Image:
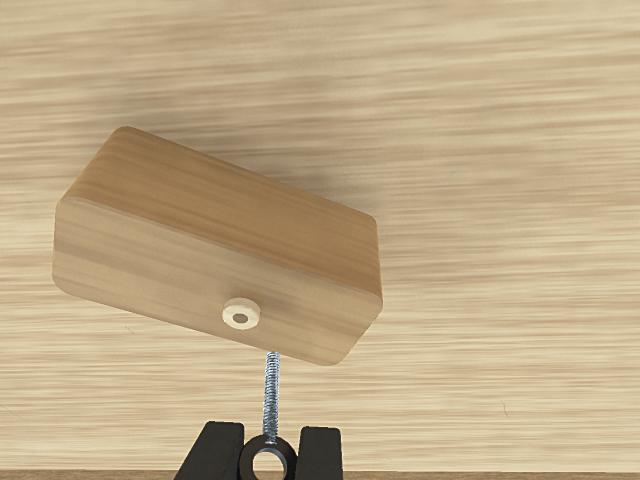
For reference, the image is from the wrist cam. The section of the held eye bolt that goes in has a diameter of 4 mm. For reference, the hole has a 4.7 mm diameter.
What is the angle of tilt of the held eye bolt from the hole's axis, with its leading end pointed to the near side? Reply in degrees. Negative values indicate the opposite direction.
1

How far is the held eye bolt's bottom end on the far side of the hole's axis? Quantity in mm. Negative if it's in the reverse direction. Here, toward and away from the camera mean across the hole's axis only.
1

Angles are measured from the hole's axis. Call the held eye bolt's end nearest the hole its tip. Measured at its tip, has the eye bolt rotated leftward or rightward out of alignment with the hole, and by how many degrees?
Leftward, 5°

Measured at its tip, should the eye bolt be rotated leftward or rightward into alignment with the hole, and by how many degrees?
Rightward, 5°

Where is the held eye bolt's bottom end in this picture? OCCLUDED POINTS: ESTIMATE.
(273, 354)

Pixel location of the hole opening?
(240, 318)

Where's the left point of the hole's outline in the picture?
(232, 317)

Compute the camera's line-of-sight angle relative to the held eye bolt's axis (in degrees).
56

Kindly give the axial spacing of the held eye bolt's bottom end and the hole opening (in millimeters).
10

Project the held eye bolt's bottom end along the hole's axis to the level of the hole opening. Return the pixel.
(277, 326)

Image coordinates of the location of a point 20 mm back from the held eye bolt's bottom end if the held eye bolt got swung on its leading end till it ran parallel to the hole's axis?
(263, 420)

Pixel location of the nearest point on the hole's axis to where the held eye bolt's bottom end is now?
(234, 346)

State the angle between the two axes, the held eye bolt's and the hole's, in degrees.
5
